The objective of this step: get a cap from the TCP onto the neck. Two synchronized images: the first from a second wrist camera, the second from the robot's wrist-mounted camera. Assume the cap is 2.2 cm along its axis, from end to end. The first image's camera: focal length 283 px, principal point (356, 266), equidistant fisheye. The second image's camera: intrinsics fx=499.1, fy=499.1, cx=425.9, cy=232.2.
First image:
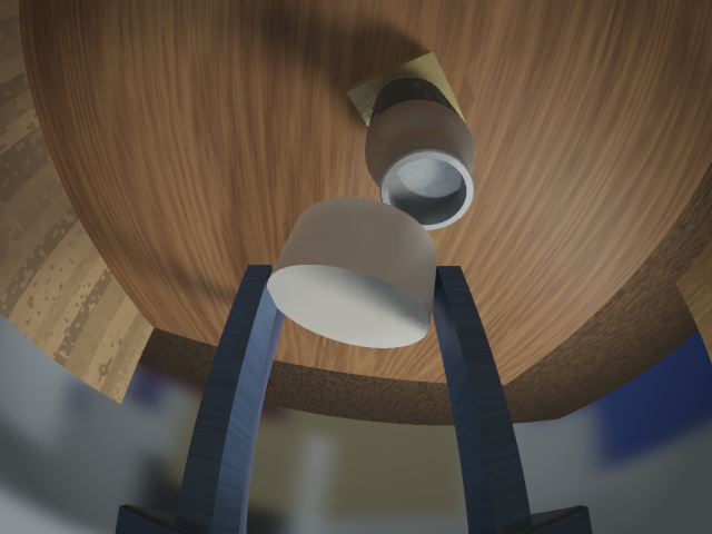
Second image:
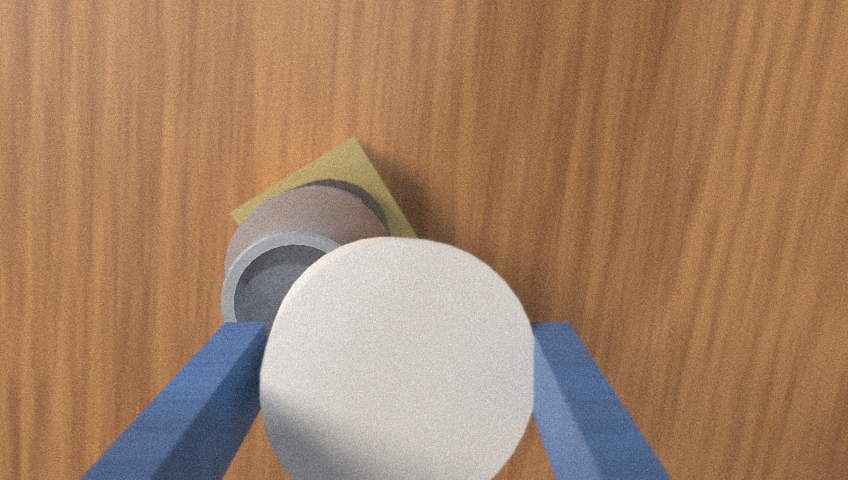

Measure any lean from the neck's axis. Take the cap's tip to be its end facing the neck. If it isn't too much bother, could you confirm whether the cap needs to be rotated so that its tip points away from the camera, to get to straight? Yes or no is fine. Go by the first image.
Yes
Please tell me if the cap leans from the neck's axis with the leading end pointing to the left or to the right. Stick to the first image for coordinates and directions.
Right
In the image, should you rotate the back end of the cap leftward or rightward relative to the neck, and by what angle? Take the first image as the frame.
Rightward, 8.5°
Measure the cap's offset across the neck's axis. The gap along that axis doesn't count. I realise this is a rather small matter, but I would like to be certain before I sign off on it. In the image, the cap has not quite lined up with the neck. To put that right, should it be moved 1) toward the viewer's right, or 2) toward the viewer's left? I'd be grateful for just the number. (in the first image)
1
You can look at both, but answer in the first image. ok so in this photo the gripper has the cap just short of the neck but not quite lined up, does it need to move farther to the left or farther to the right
farther to the right
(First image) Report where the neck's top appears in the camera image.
(427, 194)
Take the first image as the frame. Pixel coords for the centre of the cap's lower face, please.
(363, 252)
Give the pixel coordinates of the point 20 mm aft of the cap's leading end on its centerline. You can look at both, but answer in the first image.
(347, 309)
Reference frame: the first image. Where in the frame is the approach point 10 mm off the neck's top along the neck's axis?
(430, 208)
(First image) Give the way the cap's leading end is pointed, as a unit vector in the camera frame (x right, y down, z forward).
[0.24, -0.80, 0.56]
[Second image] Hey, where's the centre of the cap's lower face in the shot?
(386, 348)
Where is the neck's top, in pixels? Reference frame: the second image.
(296, 304)
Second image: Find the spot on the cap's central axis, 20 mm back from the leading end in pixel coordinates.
(405, 377)
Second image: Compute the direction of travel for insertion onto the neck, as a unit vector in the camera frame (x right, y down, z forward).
[-0.11, -0.14, 0.98]
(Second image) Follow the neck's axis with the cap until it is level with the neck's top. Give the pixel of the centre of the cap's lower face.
(382, 298)
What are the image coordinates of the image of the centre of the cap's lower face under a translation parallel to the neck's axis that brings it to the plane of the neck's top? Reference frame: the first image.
(371, 190)
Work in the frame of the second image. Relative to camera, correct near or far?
Far
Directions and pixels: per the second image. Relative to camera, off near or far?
Near
